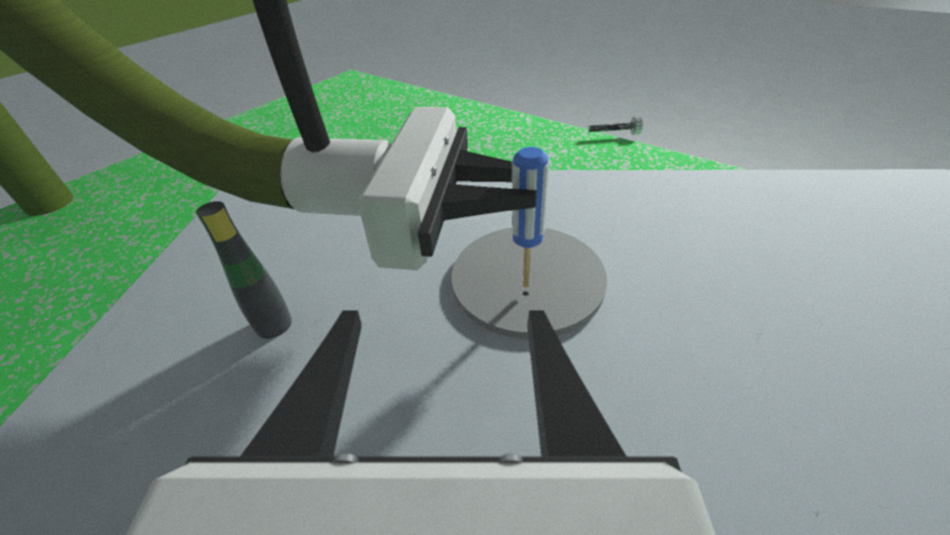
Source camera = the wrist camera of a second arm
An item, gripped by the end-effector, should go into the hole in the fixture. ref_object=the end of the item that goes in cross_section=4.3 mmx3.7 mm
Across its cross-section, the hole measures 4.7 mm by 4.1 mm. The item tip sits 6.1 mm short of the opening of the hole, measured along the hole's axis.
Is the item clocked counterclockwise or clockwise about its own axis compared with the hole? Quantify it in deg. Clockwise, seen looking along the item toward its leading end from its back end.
Can't tell exactly from this view: somewhere between 43° clockwise and 9° counterclockwise. A closer look or another angle would help.
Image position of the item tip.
(525, 285)
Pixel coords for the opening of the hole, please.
(525, 293)
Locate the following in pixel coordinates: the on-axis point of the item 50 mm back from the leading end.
(528, 225)
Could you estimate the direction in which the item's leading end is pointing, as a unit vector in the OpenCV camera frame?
[0.05, 0.74, 0.68]
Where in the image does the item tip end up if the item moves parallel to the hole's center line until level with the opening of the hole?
(525, 292)
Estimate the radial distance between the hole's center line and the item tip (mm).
1 mm
